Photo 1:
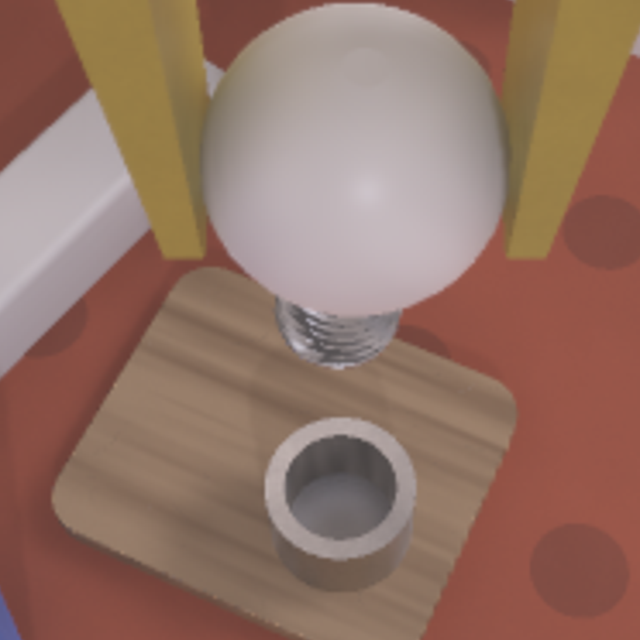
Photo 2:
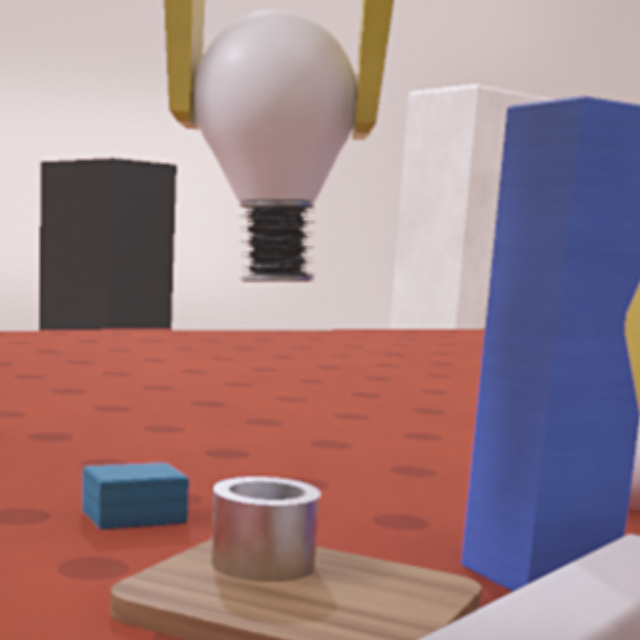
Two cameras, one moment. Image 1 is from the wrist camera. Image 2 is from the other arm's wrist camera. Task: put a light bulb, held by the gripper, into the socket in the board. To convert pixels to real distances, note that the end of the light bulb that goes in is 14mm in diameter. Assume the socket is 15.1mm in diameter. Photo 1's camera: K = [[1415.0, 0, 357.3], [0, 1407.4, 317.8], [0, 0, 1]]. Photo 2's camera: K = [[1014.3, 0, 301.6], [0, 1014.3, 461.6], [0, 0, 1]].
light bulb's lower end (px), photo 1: (336, 315)
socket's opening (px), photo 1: (340, 486)
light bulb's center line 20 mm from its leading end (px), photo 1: (347, 223)
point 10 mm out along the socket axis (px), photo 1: (339, 458)
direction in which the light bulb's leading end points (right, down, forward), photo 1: [-0.07, 0.45, 0.89]
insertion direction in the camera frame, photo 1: [0.00, 0.47, 0.88]
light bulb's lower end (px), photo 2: (277, 281)
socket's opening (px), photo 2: (267, 490)
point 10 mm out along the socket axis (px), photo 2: (269, 439)
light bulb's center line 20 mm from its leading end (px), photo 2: (276, 165)
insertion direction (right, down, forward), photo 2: [-0.06, 0.97, 0.22]
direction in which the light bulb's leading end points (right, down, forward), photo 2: [0.01, 0.98, 0.20]
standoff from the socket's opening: 40 mm
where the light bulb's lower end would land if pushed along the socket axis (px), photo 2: (265, 496)
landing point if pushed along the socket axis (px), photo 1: (340, 453)
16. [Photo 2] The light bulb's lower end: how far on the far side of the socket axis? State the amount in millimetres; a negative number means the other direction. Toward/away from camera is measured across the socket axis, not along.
-5
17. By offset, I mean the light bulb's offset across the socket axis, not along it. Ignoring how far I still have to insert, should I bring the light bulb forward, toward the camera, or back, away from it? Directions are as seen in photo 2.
I should bring it back.
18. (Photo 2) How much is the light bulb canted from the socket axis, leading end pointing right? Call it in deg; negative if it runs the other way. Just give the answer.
3.8
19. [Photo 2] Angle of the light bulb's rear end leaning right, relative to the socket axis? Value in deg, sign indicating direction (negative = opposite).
-3.8
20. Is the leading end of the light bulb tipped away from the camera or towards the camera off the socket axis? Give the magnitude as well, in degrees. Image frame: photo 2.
1.1 deg towards
